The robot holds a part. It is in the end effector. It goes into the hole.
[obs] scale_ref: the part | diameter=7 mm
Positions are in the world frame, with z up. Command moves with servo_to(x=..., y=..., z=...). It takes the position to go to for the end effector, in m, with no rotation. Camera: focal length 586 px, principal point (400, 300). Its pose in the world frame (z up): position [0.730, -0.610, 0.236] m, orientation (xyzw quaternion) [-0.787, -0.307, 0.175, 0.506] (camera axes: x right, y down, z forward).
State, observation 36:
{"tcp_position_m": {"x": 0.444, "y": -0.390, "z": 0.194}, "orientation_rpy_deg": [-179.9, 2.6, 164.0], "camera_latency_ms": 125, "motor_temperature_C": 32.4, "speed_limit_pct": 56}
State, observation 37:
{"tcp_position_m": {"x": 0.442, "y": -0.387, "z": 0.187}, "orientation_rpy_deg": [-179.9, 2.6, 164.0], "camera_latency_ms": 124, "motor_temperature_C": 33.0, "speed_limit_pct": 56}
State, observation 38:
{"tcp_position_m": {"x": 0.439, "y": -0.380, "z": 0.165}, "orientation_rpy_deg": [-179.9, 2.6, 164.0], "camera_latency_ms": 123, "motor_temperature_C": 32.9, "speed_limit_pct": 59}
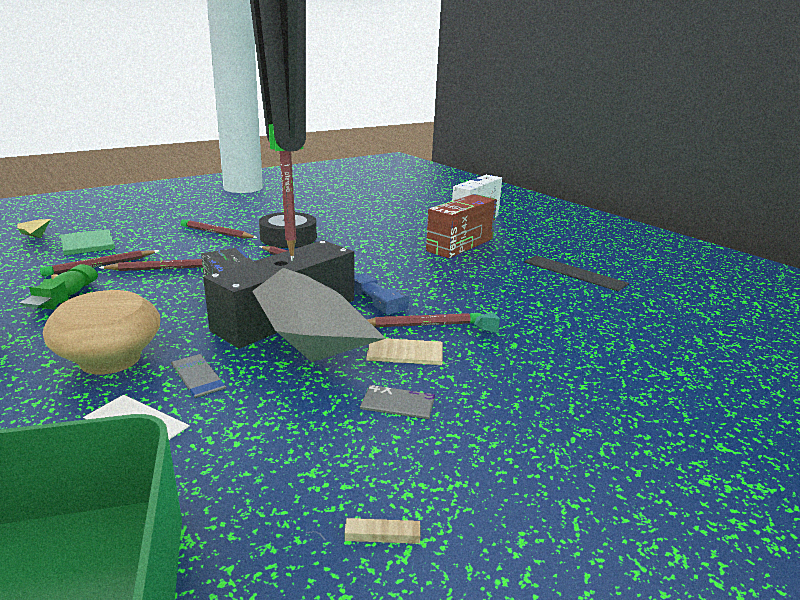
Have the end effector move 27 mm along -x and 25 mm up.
servo_to(x=0.412, y=-0.380, z=0.190)
